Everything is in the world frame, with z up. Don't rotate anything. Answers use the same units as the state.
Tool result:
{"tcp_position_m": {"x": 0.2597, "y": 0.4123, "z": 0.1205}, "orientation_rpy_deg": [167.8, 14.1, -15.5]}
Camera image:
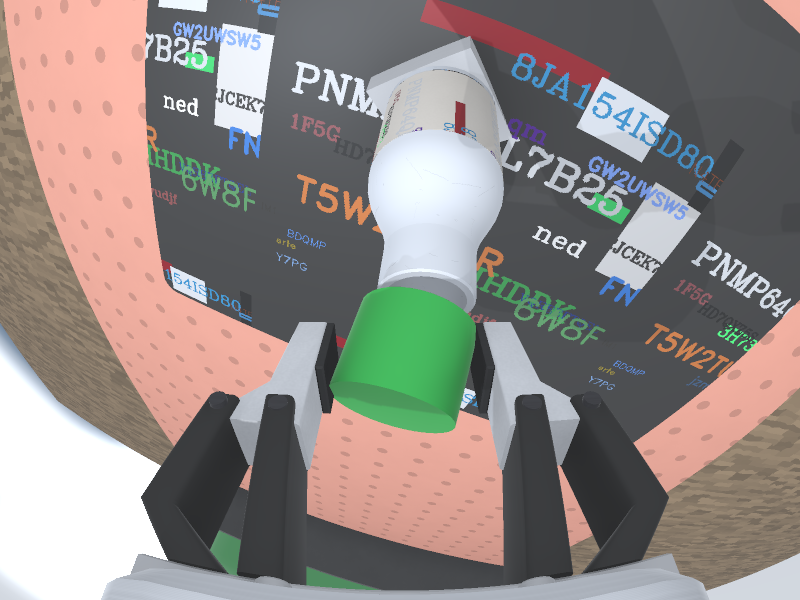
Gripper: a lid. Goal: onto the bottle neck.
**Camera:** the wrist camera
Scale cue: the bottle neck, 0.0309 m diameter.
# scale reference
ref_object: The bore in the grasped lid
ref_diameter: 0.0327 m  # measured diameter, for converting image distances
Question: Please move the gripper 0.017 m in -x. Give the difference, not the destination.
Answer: {"x": -0.0170, "y": 0.0000, "z": 0.0000}
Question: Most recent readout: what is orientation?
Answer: [167.8, 14.1, -15.5]
